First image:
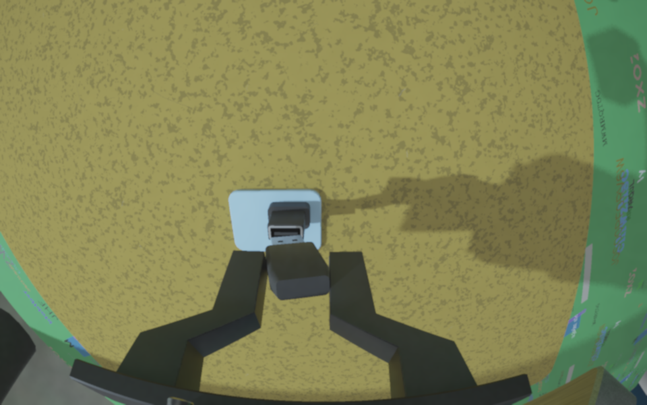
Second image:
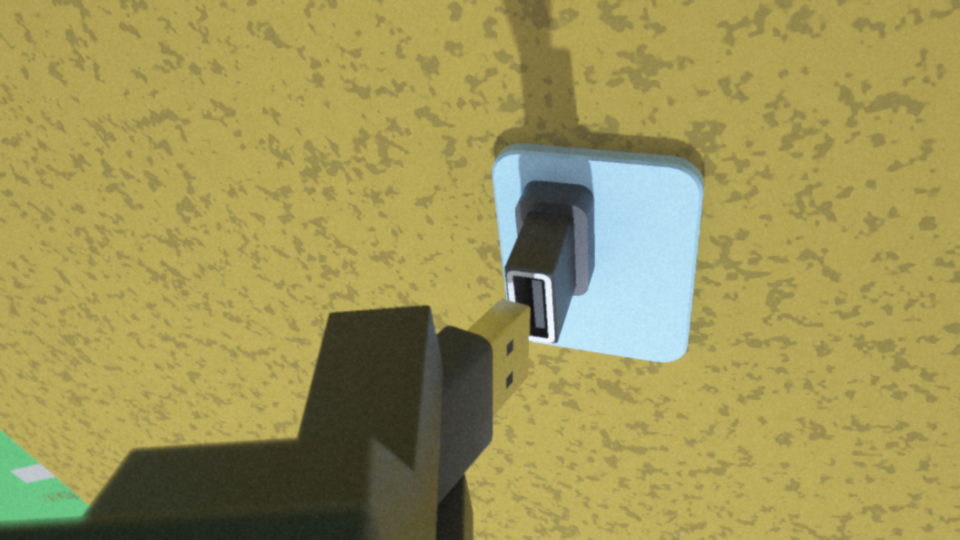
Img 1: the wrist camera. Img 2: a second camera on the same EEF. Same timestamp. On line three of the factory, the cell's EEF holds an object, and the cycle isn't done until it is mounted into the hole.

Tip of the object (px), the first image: (286, 241)
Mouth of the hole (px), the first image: (285, 232)
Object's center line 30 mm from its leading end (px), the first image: (298, 274)
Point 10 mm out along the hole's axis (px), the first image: (282, 246)
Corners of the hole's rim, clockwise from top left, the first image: (270, 227), (300, 227), (300, 238), (271, 237)
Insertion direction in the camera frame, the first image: [0.00, -0.41, 0.91]
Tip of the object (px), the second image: (515, 337)
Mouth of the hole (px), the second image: (531, 307)
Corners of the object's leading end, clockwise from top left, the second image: (501, 296), (530, 305), (528, 377), (501, 367)
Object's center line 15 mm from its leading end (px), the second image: (457, 397)
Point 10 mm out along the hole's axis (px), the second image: (512, 358)
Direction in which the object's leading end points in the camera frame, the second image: [0.52, -0.43, 0.74]
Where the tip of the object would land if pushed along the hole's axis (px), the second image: (529, 302)
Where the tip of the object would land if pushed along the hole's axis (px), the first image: (288, 232)

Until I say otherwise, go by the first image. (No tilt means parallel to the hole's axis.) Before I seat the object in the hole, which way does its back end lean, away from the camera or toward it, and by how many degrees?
Toward the camera, by 16 degrees.

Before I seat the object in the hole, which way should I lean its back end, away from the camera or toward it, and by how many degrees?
Away from the camera, by 16 degrees.

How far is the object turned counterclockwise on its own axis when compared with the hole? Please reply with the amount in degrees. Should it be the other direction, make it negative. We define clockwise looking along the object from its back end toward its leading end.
0

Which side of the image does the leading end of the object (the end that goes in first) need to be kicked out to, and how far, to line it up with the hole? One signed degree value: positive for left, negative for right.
-10°

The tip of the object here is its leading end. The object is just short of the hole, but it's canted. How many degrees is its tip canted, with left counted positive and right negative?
+10°

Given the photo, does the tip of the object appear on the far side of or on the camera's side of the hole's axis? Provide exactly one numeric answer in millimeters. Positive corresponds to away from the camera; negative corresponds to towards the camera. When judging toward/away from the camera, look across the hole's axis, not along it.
-1
